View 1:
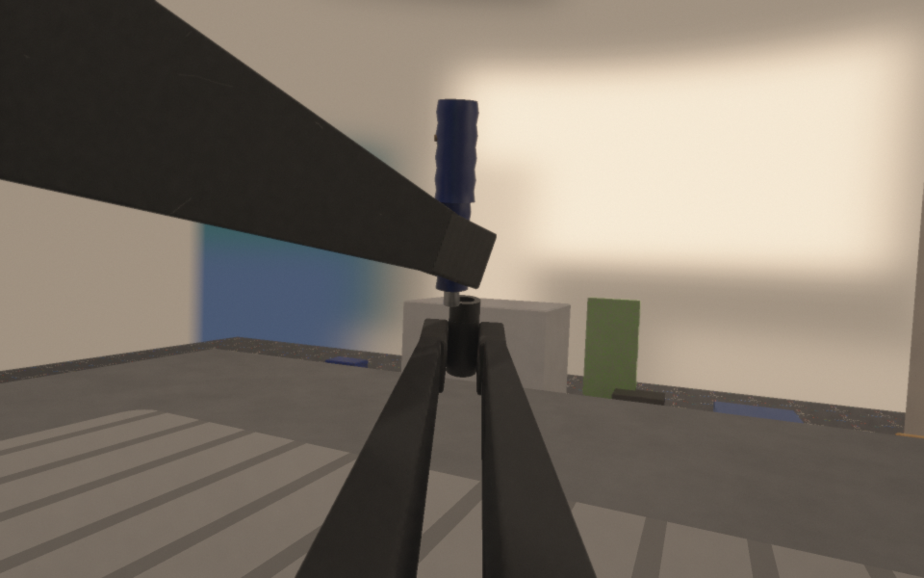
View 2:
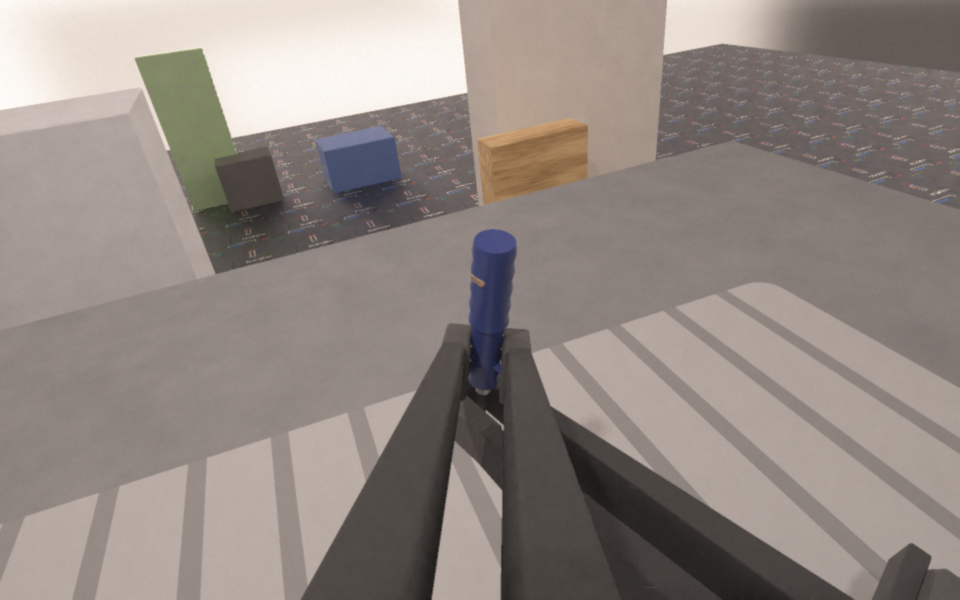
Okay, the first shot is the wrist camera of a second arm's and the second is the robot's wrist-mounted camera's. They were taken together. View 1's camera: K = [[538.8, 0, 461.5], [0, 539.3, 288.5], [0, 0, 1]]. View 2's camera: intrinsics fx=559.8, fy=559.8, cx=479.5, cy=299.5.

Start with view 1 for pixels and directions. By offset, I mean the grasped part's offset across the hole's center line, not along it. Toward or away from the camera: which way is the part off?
Toward the camera

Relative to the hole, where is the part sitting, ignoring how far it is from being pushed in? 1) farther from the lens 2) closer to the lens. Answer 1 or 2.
2

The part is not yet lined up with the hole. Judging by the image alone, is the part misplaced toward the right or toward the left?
Toward the left

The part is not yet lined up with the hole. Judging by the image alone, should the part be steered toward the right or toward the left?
Toward the right
